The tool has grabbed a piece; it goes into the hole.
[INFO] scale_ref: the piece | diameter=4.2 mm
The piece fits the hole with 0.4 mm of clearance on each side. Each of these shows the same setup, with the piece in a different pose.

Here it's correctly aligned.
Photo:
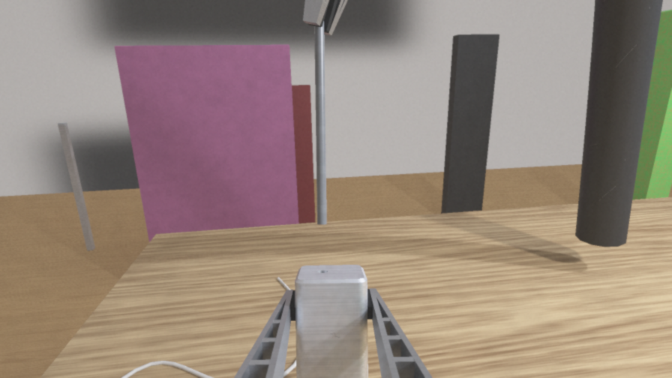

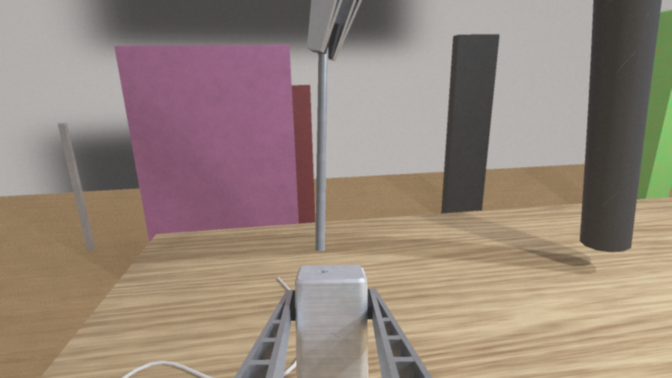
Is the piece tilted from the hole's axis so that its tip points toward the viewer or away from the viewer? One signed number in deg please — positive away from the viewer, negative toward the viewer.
+1.1

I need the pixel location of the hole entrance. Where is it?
(322, 271)

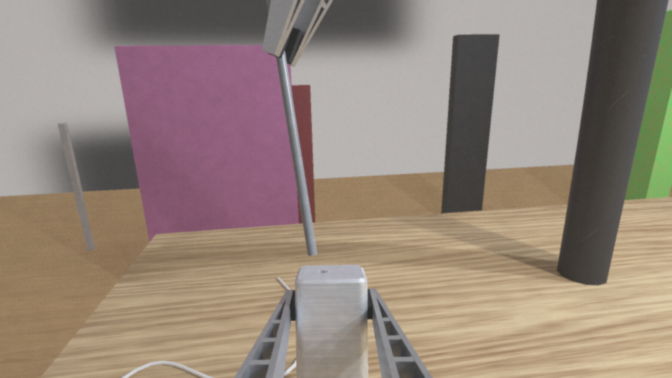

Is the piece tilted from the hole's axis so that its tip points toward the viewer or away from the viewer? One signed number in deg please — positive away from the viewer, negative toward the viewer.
+1.2

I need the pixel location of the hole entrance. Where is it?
(322, 271)

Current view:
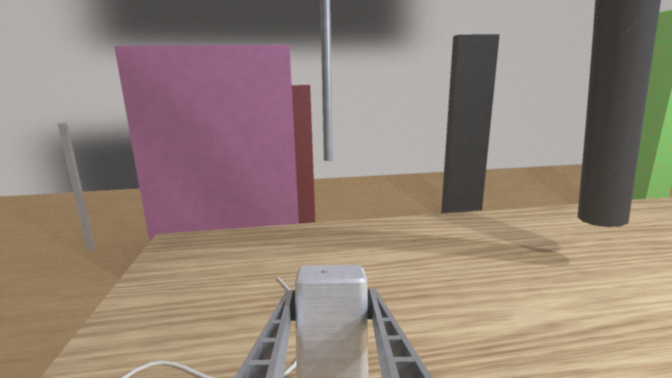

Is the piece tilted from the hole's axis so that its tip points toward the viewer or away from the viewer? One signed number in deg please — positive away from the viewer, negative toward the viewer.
0.0

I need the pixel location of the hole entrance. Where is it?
(322, 271)

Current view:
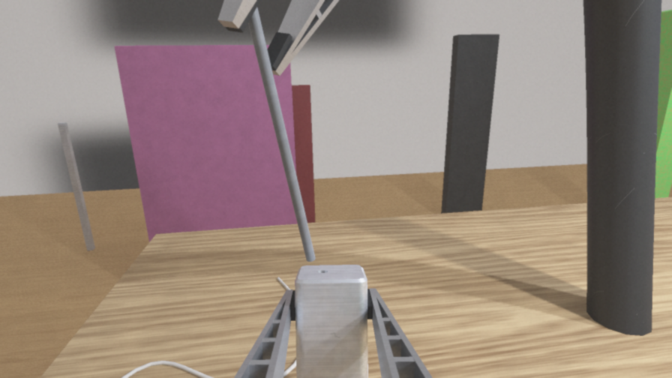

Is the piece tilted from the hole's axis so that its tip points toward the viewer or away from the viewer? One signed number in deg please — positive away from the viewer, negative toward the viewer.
+21.8

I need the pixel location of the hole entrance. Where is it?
(322, 271)
